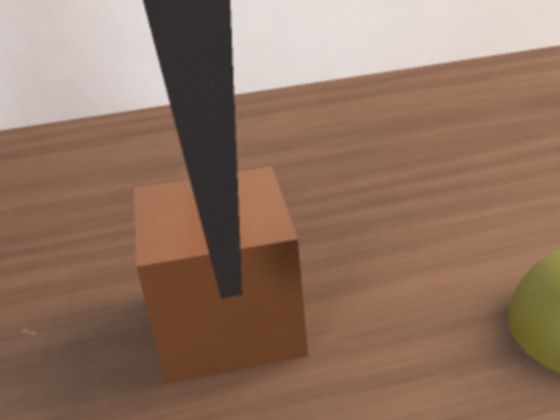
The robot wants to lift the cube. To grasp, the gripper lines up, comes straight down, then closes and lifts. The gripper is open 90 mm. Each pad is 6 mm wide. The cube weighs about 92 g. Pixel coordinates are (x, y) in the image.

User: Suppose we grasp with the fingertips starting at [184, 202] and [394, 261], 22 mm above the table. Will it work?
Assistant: No
